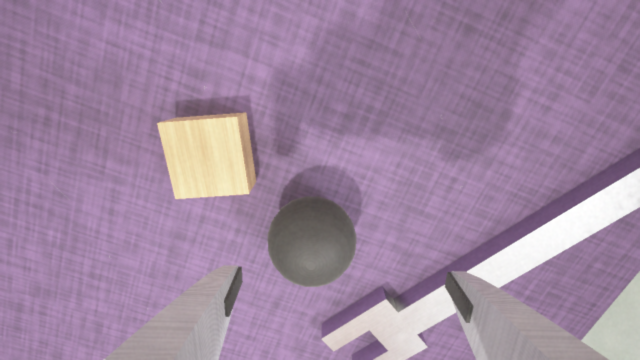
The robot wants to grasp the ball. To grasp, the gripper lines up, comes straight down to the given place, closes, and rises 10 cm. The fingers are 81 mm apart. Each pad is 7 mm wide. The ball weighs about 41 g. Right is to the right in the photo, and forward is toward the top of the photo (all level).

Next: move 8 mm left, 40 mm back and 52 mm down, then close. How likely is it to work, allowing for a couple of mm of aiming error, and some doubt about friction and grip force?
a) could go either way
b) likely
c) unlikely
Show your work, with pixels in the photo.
Open fingertips: (254, 277) and (389, 280)
Their height above the table: 26 mm
Way in: clear.
The fingers overlap it by 11 mm from their tips.
They only catch its edge, so the first finger pushes it aside.
Answer: c

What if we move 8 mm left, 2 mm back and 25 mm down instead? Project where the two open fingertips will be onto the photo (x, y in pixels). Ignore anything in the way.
(239, 246) and (408, 251)

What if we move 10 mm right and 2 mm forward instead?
(267, 269) and (471, 274)

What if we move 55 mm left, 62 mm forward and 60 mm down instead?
(154, 102) and (311, 107)

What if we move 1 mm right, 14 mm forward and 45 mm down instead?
(263, 198) and (417, 202)
